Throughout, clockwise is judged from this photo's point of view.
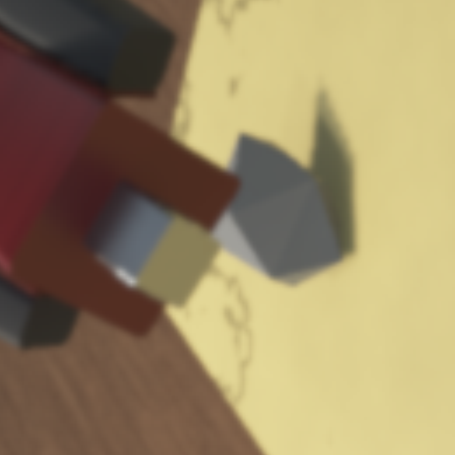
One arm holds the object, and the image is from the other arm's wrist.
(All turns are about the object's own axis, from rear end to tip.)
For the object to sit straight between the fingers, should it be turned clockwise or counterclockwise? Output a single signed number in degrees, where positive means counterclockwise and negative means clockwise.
16

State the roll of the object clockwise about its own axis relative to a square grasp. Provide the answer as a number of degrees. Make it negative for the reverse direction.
16
